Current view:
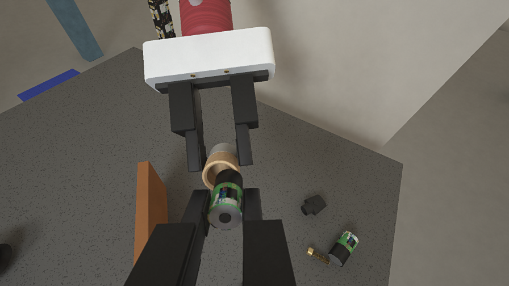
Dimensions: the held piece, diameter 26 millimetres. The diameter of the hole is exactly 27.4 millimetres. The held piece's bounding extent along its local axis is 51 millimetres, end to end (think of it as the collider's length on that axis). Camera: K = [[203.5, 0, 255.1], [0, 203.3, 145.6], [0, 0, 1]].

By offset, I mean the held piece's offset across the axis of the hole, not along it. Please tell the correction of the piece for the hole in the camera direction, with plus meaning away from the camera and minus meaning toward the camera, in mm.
-1.9 mm

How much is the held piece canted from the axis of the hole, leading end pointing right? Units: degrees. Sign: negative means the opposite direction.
-1

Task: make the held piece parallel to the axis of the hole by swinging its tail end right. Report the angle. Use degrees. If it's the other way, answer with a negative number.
-1
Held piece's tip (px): (229, 180)
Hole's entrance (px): (220, 177)
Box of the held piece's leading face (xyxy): [215, 168, 242, 191]
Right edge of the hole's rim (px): (235, 179)
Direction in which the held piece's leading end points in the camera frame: [-0.06, -0.39, 0.92]
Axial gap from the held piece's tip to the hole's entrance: 0.3 mm
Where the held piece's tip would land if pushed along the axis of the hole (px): (229, 180)
